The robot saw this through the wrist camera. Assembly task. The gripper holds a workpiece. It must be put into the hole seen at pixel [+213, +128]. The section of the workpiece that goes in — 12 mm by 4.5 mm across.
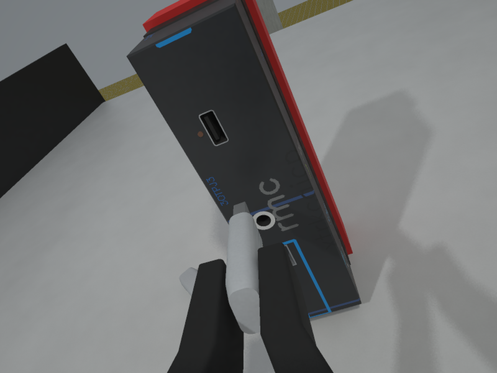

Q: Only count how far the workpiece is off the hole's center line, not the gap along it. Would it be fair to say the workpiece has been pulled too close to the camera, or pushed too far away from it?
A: pushed
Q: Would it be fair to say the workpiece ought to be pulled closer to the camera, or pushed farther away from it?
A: pulled
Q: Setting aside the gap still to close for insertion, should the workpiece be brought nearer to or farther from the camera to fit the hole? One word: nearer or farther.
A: nearer
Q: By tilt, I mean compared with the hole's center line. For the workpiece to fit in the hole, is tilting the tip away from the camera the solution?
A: No
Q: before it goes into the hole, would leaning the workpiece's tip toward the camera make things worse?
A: no
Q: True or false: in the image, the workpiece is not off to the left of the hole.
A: True
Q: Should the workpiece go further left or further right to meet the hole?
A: left
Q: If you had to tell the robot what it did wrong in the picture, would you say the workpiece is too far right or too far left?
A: I'd say it's too far right.
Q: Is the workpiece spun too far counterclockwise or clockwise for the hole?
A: Clockwise
